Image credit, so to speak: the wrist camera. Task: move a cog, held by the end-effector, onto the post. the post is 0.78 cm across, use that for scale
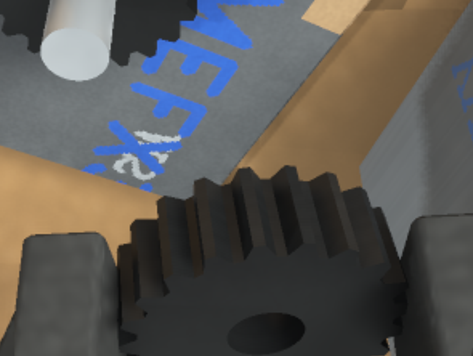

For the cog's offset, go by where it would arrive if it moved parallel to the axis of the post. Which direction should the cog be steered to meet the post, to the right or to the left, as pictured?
It should be steered to the left.

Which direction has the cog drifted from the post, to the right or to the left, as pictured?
It has drifted to the right.

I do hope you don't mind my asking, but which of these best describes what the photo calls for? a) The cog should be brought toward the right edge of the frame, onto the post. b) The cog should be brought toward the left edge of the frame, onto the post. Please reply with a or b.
b

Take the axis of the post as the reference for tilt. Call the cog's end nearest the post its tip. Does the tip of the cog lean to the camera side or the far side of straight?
It leans to the far side, by 2.3°.

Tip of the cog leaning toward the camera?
No

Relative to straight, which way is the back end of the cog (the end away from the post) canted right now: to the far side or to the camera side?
Camera side

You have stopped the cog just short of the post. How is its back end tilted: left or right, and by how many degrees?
Right, 6.1°

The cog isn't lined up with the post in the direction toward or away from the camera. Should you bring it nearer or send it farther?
Nearer

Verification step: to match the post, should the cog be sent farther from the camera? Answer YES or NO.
NO
